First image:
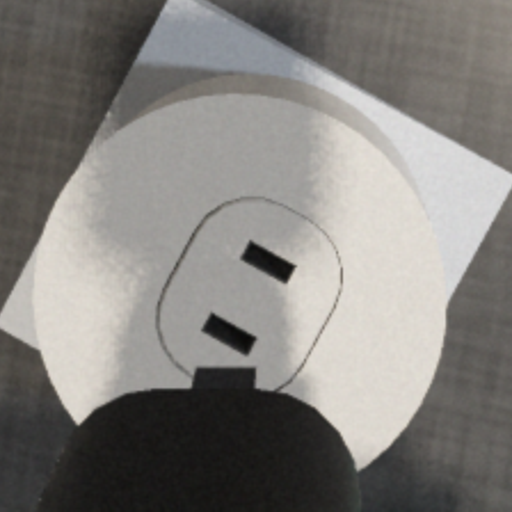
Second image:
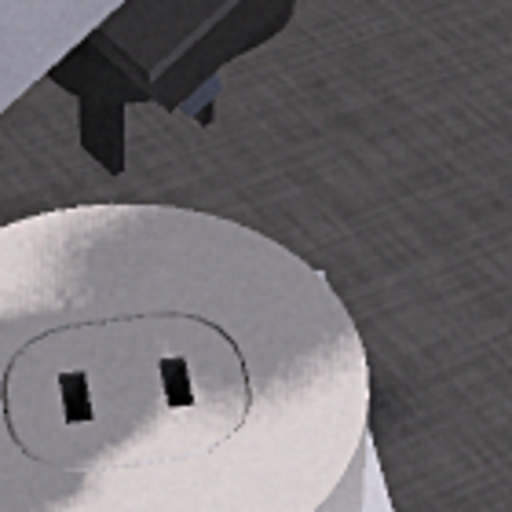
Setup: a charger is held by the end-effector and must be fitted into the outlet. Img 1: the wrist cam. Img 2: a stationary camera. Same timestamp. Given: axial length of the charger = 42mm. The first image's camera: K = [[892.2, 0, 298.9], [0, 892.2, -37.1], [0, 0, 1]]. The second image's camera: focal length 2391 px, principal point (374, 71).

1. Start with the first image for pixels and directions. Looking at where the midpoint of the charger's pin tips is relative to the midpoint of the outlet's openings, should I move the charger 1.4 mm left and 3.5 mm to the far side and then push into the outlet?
Not yet. Swing the charger's back end 3 degrees left, pivoting on its leading end. Twist it 28 degrees clockwise, as seen from its back end. Then make that move, and push it straight in.
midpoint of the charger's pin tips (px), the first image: (226, 432)
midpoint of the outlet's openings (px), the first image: (248, 298)
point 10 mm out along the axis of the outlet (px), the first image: (241, 326)
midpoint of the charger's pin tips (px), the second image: (147, 135)
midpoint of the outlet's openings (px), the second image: (126, 389)
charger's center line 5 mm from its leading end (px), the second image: (147, 104)
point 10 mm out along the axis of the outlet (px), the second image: (123, 335)
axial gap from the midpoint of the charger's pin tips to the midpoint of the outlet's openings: 43.5 mm
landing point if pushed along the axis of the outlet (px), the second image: (156, 387)
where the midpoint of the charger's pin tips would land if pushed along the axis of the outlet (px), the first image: (262, 278)

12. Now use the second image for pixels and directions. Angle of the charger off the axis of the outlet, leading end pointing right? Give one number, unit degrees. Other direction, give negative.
-1
